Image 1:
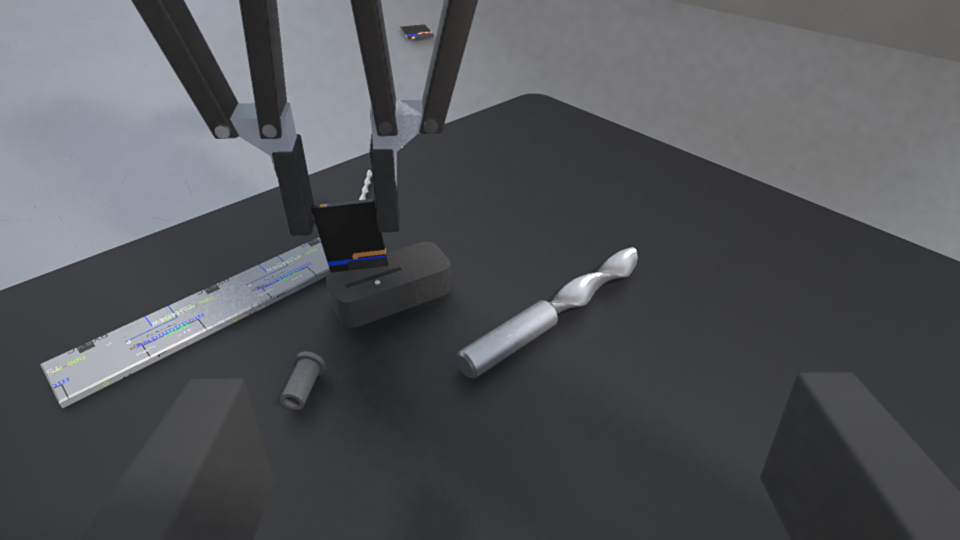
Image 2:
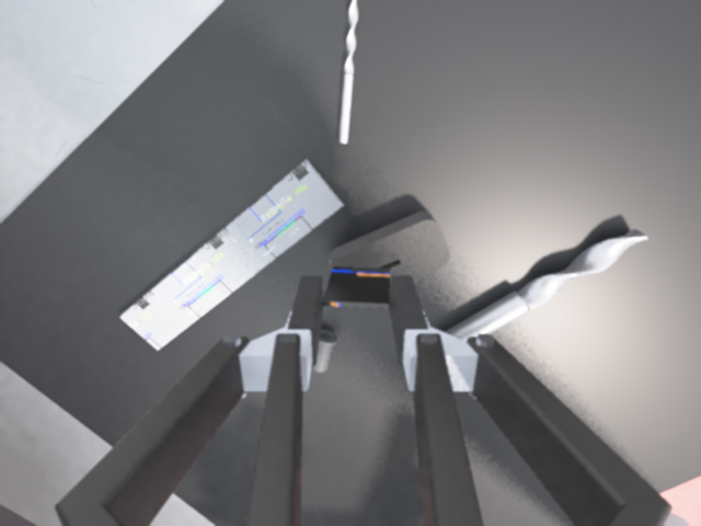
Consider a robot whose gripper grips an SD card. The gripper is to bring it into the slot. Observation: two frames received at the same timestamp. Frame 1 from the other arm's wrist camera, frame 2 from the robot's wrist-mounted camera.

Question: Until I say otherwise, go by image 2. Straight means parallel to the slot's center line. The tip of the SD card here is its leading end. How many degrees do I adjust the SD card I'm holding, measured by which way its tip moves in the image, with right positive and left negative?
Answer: -5°

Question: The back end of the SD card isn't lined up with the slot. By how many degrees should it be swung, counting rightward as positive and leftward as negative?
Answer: +5°

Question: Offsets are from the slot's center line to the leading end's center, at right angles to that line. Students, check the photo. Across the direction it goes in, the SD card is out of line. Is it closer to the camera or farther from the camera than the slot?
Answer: Closer

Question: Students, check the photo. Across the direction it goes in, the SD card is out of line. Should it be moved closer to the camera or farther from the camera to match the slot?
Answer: Farther

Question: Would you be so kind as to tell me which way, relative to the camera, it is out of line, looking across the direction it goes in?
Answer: Toward the camera

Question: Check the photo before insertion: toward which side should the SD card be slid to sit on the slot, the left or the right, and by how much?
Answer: The right, 5.3 mm

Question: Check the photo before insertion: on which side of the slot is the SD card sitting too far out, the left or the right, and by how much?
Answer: The left, 5.3 mm

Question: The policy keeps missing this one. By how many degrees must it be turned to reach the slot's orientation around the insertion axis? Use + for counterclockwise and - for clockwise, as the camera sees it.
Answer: 25°
